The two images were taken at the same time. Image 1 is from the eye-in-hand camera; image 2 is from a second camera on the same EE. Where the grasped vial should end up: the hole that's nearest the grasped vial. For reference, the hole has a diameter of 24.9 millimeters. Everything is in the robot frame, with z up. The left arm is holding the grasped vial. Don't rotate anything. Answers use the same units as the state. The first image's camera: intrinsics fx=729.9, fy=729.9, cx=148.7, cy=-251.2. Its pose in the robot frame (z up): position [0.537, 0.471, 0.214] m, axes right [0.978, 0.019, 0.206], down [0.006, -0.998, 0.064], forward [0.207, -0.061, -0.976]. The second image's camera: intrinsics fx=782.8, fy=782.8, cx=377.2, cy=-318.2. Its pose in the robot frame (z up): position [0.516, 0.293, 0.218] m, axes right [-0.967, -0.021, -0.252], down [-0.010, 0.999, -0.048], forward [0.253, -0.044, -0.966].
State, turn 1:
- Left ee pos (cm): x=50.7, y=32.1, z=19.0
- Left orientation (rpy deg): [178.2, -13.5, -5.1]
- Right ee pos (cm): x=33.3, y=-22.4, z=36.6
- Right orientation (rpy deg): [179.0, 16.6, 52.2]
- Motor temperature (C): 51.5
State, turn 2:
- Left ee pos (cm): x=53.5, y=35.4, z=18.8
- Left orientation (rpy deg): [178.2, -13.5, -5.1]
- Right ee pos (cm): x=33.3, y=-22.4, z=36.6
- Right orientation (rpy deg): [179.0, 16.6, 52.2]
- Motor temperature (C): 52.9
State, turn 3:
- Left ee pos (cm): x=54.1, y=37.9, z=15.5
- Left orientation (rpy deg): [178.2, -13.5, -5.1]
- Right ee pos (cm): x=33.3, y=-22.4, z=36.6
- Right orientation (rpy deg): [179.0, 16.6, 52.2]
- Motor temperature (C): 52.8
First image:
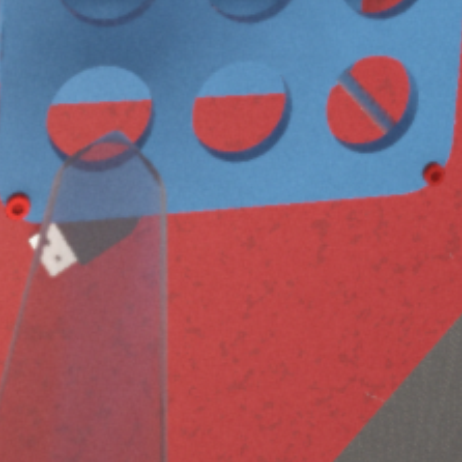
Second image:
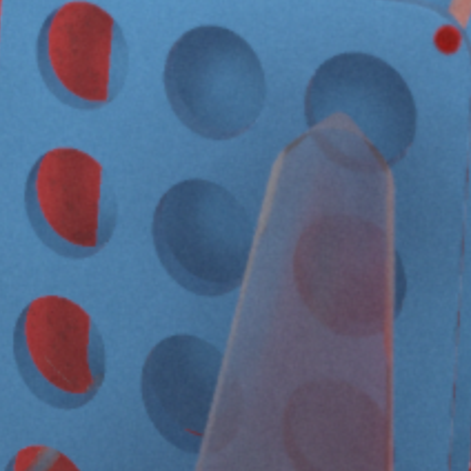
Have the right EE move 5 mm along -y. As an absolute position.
x=33.3, y=-22.9, z=36.6

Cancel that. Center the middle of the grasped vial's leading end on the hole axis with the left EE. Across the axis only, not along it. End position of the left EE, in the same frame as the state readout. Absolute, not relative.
x=53.9, y=38.0, z=15.5

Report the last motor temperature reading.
52.8 C
